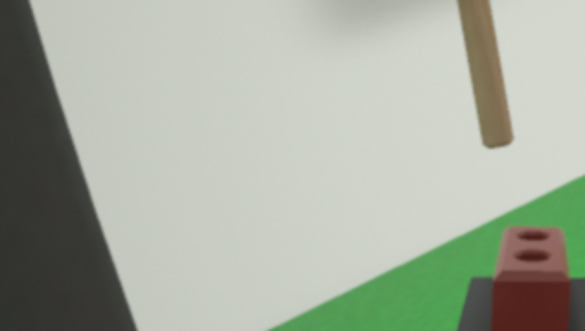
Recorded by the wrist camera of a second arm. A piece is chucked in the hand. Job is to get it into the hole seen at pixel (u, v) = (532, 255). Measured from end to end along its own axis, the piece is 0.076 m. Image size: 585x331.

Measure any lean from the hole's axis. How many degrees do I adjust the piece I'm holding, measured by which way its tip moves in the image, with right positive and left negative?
-12°
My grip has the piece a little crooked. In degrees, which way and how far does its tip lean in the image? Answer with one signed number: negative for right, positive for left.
-12°
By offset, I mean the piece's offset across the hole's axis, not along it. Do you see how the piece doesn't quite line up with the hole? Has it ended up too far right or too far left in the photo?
It's ended up too far left.
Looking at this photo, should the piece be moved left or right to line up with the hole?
It should be moved right.
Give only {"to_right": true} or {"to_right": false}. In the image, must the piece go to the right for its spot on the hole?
{"to_right": true}
